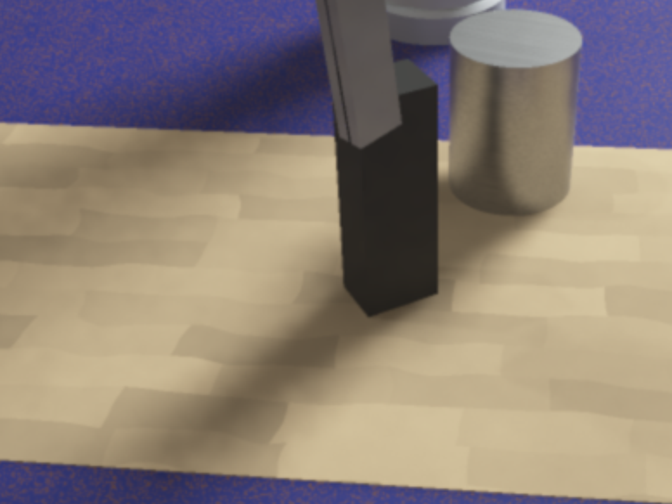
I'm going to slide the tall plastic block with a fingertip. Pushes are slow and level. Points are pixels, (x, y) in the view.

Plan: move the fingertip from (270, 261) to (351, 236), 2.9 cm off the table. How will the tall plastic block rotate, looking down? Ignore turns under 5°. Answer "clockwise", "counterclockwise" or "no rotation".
clockwise
